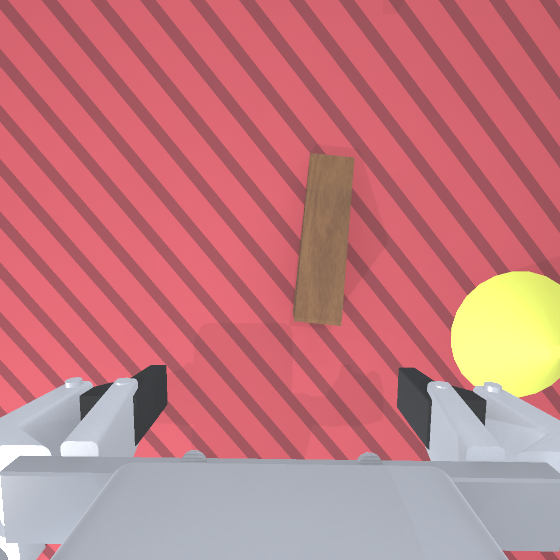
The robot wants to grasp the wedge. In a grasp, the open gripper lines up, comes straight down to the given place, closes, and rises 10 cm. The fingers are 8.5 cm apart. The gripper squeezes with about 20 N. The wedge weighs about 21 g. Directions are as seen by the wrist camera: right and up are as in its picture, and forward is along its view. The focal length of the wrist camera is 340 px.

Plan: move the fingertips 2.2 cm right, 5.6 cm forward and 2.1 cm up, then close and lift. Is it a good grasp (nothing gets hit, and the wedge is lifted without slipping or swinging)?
No
